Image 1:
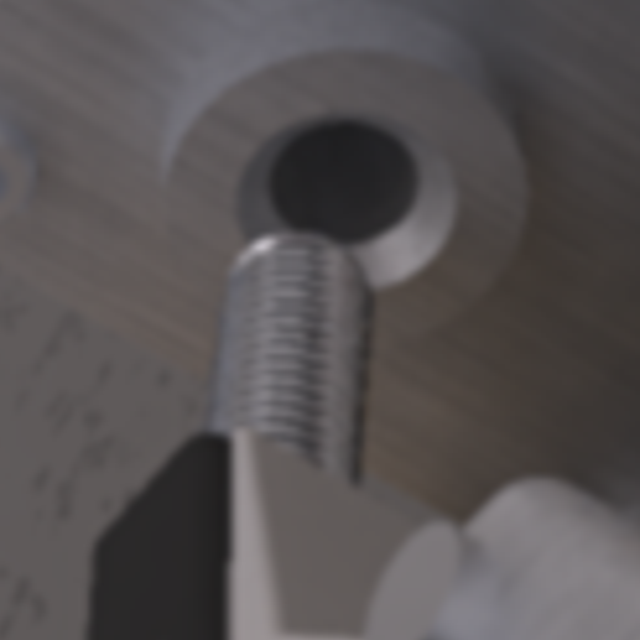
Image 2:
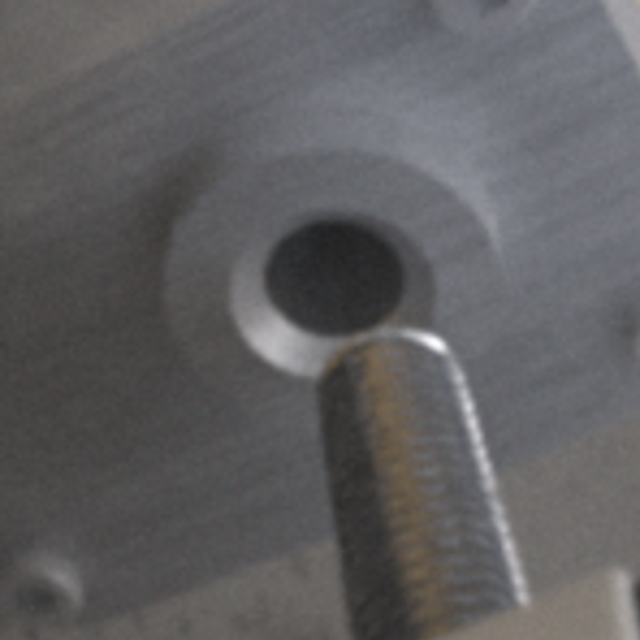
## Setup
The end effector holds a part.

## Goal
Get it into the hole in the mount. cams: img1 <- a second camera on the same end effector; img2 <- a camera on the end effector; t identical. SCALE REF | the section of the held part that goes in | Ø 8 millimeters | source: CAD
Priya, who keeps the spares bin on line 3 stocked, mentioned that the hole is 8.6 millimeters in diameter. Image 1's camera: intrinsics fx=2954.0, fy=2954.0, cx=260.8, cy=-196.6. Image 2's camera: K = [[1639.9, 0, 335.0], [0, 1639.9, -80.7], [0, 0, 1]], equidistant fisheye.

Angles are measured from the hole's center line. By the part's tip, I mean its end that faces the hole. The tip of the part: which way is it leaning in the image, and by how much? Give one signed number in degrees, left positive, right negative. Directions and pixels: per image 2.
6°

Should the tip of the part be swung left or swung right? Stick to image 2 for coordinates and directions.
It should be swung right.

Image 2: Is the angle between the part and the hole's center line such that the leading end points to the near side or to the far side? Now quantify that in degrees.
3 degrees to the far side

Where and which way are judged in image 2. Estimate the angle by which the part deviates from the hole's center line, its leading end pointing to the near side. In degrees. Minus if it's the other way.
-3

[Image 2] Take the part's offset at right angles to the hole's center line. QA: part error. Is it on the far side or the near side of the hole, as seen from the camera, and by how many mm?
Near side, 1.8 mm

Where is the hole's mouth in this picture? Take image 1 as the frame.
(345, 203)

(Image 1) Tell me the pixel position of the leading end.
(299, 295)

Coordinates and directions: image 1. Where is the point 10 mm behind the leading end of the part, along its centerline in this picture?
(285, 406)

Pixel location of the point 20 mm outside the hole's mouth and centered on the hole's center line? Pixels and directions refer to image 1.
(364, 436)

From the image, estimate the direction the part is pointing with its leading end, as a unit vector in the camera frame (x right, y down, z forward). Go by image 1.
[0.08, -0.39, 0.92]

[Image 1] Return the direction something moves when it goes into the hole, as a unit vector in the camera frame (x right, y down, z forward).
[-0.02, -0.46, 0.89]

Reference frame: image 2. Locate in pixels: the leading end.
(389, 387)

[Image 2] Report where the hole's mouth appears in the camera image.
(333, 297)

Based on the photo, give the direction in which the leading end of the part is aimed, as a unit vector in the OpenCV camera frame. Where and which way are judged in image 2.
[-0.09, -0.29, 0.95]

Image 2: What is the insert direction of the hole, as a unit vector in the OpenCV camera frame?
[0.02, -0.35, 0.94]

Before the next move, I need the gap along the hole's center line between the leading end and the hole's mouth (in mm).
11.3

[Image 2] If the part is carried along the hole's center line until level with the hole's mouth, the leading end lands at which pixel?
(388, 273)

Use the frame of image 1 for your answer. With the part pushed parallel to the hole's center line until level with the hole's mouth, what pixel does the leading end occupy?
(292, 171)

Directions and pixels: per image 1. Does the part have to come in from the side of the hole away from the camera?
No

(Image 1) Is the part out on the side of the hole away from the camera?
No

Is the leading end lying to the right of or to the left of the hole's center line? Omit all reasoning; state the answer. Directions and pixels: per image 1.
left

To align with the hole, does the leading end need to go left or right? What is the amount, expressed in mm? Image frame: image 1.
2.8 mm right
